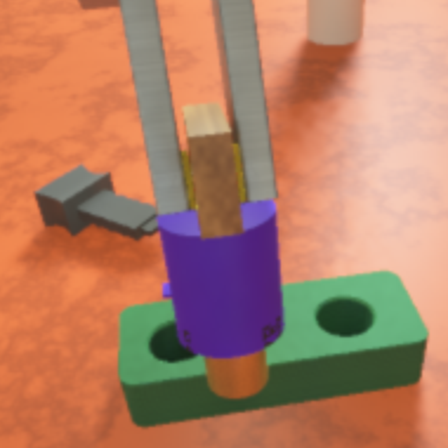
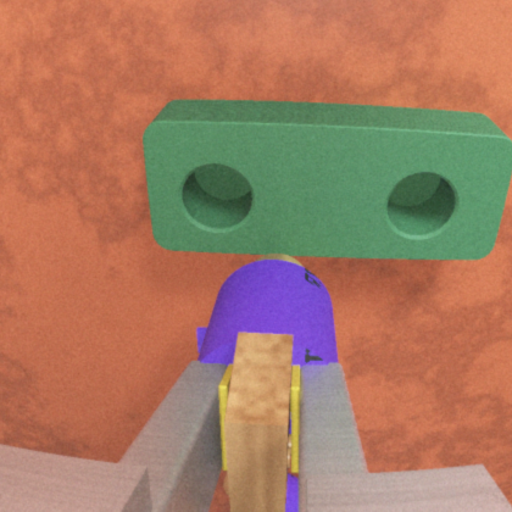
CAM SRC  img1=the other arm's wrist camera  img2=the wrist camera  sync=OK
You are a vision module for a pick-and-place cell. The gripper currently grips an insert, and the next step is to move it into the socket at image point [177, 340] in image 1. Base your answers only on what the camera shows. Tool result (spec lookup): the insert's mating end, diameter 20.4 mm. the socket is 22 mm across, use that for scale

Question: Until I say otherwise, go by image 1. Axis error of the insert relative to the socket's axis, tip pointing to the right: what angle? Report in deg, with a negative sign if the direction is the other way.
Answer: 0
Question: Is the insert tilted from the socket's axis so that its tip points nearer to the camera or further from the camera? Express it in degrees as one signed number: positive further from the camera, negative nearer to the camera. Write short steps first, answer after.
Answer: If it were straight, the insert would be seen about 44° from end-on
It's seen about 54° from end-on
Its rear end leans 54 - 44 = 10° further from the camera, so its tip points nearer to the camera
Answer: -10
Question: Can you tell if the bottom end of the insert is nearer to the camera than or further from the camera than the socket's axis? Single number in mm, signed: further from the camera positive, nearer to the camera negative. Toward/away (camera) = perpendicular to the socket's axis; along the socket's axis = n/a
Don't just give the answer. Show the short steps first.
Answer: Image 1: tip at (238,380), socket at (177,340)
Image 2: tip at (277,280), socket at (216,199)
Let g be the gap along the axis, d the offset away from image 1's camera, and s the offset to the right in image 1
s ≈ 18.8 mm
In image 1 it looks -17.2 mm out along the axis: 0.75 g + 0.66 d - 0.04 s = -17.2
In image 2 it looks 19.0 mm out along the axis: 0.49 g - 0.83 d - 0.28 s = 19.0
Solving: g = 2.5 mm, d = -27.8 mm
Answer: -27.8
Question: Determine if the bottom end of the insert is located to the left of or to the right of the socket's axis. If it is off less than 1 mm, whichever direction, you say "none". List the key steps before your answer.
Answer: Tip at (238,380), socket at (177,340)
Gap along the axis ≈ 2.6 mm
Pushed straight in, it lands at (238,385)
Its miss has a component of 53.2 px to the right
Scale that way ≈ 2.83 px/mm
Offset = 53.2 / 2.83 = 18.8 mm
Answer: Right
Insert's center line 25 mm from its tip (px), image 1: (230,317)
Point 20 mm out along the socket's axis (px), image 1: (169,298)
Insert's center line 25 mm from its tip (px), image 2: (273,319)
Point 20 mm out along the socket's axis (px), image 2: (205,233)
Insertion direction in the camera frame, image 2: [0.00, -0.47, 0.88]
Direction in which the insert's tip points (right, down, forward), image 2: [0.00, -0.31, 0.95]
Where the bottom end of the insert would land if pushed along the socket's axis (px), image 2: (277,275)
